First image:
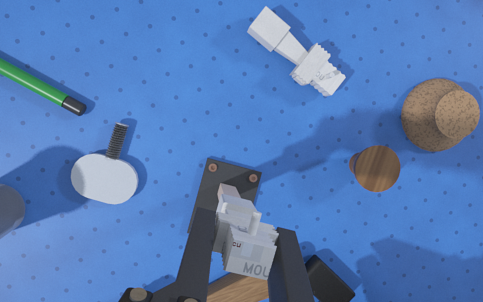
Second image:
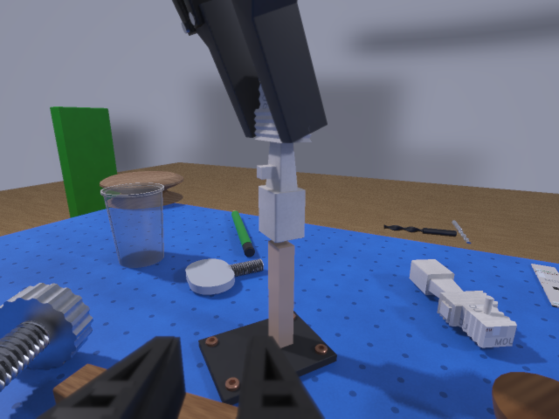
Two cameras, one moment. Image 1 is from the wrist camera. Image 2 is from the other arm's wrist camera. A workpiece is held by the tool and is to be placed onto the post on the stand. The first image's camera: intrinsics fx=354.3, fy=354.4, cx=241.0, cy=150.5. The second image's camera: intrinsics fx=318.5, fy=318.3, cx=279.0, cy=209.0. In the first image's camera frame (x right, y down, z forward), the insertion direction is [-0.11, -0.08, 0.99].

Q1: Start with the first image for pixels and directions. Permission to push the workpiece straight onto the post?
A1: Yes. It's lined up and straight, so guide it straight on.
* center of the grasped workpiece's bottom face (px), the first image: [233, 209]
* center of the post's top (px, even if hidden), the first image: [232, 207]
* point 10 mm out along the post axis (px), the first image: [234, 212]
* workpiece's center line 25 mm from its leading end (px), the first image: [237, 222]
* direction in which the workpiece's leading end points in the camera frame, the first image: [-0.11, -0.08, 0.99]
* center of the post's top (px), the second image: [281, 243]
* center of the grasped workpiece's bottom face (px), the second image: [281, 234]
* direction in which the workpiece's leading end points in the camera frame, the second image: [0.00, 0.96, 0.27]
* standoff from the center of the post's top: 4.4 mm
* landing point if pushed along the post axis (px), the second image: [281, 243]
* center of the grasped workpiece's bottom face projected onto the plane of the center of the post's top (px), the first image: [232, 207]
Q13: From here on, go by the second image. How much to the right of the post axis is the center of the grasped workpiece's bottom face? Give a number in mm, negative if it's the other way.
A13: 0.0
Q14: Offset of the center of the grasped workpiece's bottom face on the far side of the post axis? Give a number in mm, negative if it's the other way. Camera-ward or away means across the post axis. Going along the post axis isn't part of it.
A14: 0.0
